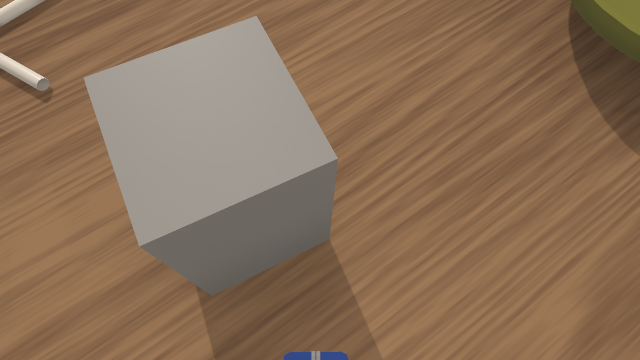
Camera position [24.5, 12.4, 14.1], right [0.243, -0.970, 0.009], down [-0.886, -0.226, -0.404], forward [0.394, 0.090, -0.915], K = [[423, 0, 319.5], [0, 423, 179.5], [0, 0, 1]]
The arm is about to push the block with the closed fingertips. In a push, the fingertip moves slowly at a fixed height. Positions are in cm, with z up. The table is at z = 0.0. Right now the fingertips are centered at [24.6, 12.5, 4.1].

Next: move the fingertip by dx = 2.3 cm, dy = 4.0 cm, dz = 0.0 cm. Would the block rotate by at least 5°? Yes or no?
Yes

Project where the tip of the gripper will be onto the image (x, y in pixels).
[183, 219]
